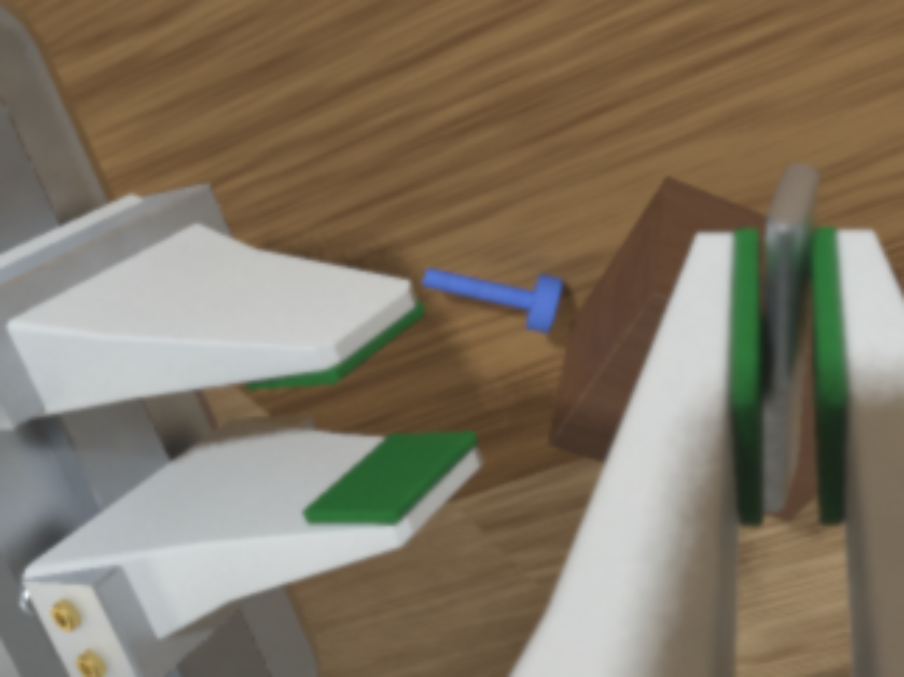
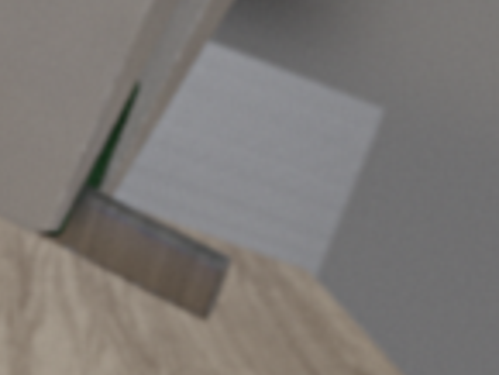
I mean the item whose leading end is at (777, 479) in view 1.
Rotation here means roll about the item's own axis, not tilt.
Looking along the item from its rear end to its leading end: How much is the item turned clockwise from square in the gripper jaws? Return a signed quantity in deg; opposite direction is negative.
15

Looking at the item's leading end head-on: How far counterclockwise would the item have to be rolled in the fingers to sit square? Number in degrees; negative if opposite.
-15

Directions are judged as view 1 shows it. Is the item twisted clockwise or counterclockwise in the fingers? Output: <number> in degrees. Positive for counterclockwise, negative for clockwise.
-15

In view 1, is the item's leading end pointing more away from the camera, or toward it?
Away
